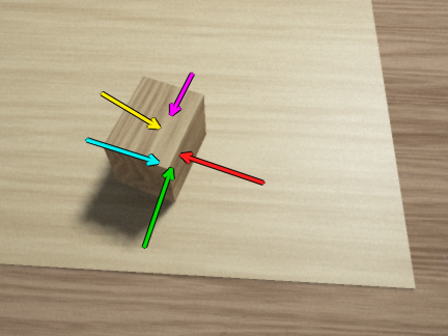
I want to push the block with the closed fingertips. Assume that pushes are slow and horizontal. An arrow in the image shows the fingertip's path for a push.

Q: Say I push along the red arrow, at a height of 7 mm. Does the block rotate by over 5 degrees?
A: No
